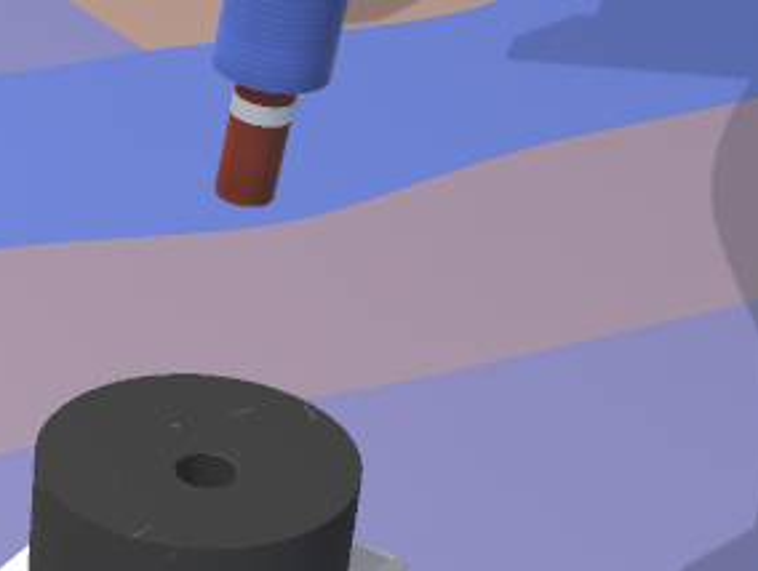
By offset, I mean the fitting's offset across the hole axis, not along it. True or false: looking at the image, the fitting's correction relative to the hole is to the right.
False
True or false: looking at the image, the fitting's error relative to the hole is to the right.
True
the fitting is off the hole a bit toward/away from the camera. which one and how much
toward, 3.3 mm
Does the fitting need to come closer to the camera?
No.
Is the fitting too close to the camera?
Yes.
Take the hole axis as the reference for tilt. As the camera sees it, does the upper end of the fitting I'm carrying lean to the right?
Yes
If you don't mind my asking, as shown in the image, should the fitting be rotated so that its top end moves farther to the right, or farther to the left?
Its top end should move 6° farther to the left.
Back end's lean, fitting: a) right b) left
a
